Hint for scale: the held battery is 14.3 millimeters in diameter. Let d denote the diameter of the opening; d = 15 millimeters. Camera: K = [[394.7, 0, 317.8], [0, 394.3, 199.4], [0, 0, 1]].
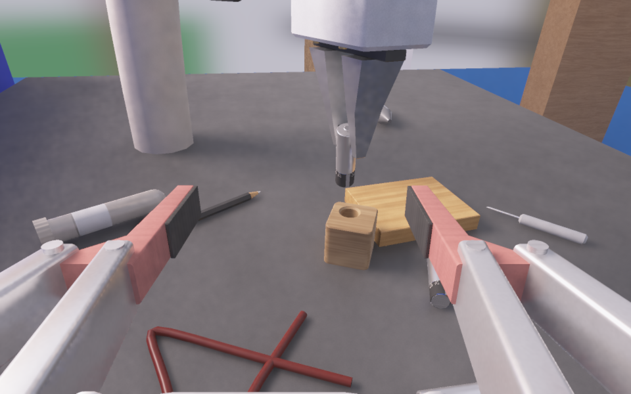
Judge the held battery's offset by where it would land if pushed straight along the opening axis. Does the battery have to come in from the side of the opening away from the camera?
No

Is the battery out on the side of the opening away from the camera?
No

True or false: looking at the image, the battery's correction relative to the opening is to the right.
True

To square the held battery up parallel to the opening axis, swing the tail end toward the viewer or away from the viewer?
Away

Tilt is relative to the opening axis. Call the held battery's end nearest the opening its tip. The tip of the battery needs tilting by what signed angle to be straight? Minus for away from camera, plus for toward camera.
+19°

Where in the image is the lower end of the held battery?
[344, 181]

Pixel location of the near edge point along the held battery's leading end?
[344, 187]

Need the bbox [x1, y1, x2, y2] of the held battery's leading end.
[335, 174, 353, 187]

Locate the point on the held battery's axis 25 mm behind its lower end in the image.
[346, 156]

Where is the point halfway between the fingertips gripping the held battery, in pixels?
[348, 151]

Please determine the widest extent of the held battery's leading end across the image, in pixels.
19 px

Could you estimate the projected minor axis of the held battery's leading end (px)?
13 px

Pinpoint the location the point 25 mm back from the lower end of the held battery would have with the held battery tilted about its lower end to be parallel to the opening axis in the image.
[346, 150]

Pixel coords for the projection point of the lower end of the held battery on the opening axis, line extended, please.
[352, 176]

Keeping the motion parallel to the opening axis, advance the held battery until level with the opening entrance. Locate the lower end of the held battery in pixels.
[342, 216]

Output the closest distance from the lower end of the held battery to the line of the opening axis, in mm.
10.6 mm
